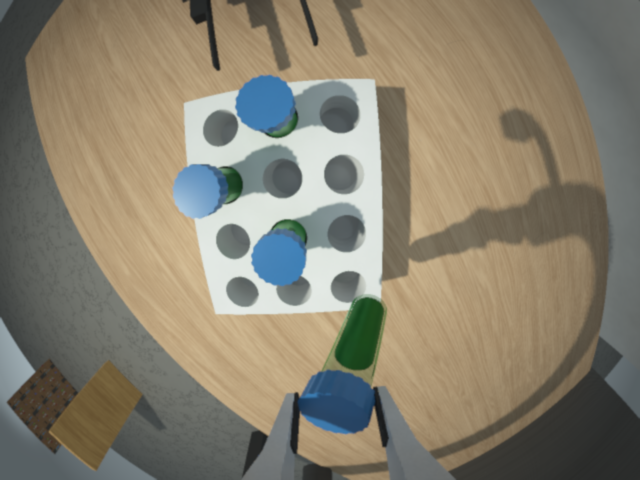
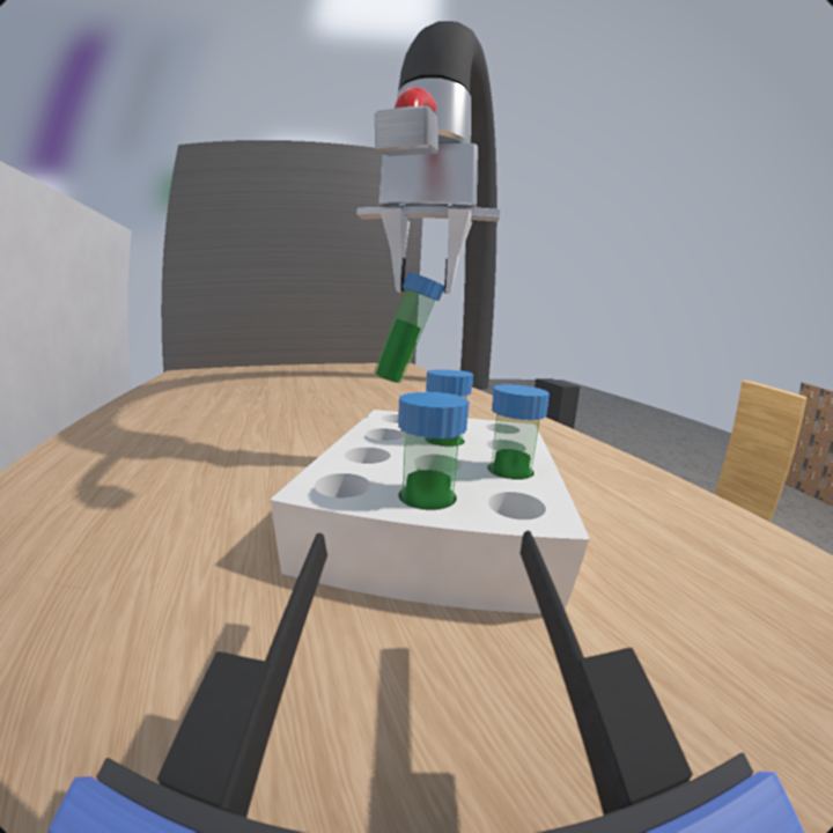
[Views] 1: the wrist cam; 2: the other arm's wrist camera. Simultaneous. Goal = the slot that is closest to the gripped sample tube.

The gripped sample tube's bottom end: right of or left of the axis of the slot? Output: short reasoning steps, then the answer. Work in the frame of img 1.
Leading end at (368,309), slot at (348,287)
Gap along the axis ≈ 31.1 mm
Pushed straight in, it lands at (361,286)
Its miss has a component of 12.5 px right
Scale that way ≈ 1.38 px/mm
Offset = 12.5 / 1.38 = 9.1 mm
So: right
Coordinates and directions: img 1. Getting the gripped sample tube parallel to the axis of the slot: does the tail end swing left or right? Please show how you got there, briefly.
Leading end at (368,309)
50 mm back along its center line: (350,366)
If it were straight, that would be at (387,365)
The difference has a component of 35.7 px left
At about 2.21 px/mm, that's 35.7 / 2.21 = 16.2 mm
Its tail end leans asin(16.2 / 50) = 19° that way, so its leading end points right
So: right
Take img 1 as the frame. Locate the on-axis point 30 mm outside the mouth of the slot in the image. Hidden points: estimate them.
(353,309)
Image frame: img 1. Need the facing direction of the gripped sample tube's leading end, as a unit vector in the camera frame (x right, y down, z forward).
[0.33, -0.31, 0.89]
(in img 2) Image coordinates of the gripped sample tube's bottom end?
(387,377)
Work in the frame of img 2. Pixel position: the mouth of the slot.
(398,418)
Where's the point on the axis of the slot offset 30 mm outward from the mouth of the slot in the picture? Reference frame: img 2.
(399,379)
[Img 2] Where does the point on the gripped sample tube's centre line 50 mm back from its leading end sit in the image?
(412,315)
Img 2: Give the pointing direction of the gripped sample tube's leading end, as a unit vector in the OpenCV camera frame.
[-0.37, 0.88, 0.28]
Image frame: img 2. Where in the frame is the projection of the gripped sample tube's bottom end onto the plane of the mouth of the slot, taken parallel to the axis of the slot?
(386,417)
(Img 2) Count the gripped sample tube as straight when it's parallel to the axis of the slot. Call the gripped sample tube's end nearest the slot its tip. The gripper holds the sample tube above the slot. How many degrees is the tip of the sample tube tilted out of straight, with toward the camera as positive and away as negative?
-4°
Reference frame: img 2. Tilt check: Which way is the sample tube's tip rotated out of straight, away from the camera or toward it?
The tip is rotated 4° away from the camera.
